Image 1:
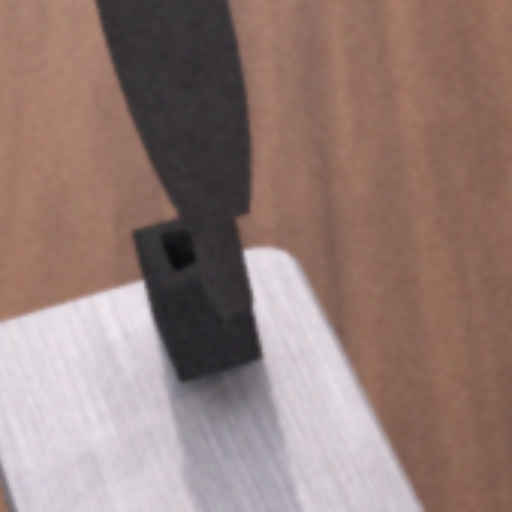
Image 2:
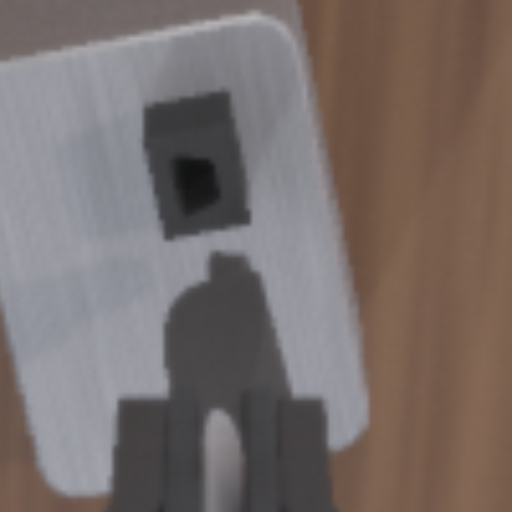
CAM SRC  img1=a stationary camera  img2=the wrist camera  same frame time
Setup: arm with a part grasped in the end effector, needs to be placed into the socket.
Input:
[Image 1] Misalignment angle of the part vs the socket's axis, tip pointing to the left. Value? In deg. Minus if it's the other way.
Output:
-1
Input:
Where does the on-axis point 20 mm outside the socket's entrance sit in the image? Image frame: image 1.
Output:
[139, 38]
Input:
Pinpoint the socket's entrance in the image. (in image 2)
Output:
[196, 184]
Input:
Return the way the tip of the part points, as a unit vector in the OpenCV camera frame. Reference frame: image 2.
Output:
[0.02, -0.34, 0.94]
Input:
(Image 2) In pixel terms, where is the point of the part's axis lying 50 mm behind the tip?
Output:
[222, 489]
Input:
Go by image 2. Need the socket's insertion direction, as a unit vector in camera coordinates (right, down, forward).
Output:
[0.00, -0.40, 0.92]
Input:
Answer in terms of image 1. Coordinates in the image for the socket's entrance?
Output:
[186, 247]
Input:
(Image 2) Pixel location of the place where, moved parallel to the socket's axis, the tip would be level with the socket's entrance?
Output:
[233, 273]
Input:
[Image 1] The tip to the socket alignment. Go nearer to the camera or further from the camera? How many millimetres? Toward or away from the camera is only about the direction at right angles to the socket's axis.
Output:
further, 8 mm
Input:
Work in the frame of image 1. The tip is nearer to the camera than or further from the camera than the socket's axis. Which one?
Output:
nearer
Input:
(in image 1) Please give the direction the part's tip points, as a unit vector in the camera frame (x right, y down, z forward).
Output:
[0.12, 0.71, 0.70]
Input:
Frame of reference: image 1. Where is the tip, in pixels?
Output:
[231, 298]
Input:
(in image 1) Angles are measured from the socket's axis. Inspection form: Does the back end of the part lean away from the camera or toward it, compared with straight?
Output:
The back end leans 4° away from the camera.
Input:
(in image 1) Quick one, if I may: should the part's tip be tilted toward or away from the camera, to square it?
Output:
Away
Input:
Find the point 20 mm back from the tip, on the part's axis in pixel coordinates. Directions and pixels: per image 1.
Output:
[179, 79]
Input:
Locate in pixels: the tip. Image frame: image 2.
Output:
[233, 275]
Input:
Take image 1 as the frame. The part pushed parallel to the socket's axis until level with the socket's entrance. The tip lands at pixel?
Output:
[231, 301]
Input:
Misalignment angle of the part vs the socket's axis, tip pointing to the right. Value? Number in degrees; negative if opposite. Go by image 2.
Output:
1
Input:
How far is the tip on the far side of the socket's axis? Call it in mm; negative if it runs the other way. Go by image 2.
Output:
8
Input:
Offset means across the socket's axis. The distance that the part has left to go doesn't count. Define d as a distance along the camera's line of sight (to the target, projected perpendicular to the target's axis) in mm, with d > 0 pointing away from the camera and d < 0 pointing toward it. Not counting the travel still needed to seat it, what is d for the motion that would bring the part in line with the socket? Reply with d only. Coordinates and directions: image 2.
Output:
-8
